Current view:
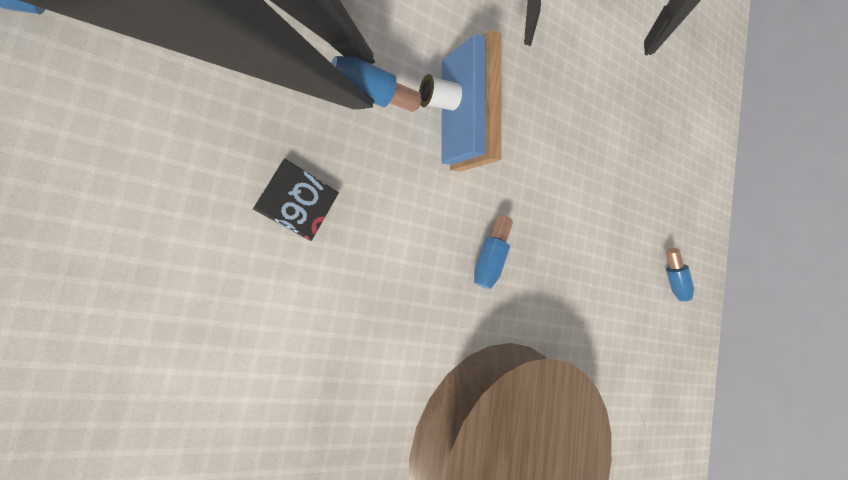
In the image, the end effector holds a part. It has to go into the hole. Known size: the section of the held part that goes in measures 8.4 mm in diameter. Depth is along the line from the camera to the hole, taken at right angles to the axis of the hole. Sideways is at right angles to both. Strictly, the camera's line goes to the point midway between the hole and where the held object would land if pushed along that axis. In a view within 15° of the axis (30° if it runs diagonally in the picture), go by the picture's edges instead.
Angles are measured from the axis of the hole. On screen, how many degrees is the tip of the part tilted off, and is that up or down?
10°, down
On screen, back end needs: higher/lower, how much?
Lower, 10°
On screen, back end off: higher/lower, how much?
Higher, 10°
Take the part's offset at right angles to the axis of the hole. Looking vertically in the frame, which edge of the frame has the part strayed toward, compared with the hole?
The bottom edge
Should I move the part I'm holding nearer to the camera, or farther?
I should move it farther.
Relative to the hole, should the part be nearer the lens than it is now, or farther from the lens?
Farther
